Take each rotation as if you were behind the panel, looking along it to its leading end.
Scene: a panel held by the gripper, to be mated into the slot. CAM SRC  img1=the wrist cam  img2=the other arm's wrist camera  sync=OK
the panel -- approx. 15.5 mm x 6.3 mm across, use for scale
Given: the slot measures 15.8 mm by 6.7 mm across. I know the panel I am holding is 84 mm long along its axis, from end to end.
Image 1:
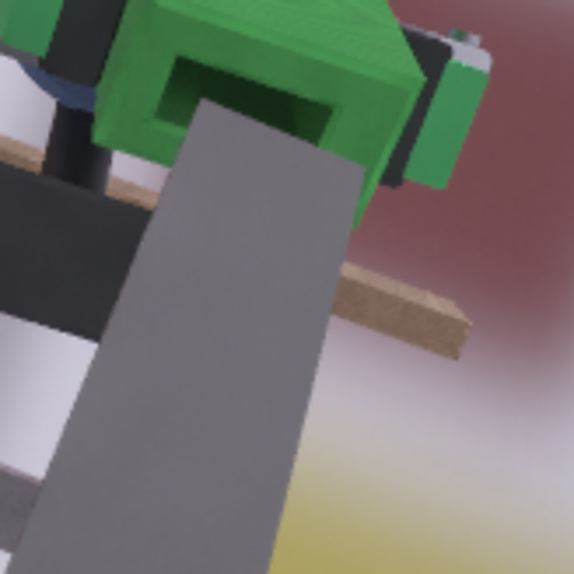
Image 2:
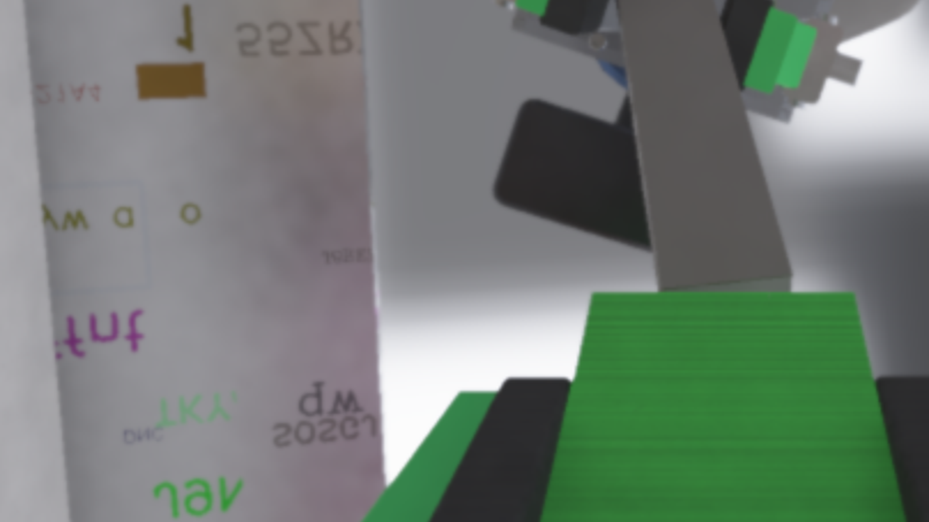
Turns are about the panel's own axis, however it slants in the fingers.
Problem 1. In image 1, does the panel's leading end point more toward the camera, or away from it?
away
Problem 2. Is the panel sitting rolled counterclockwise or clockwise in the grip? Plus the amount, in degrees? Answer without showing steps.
clockwise, 16.9 degrees
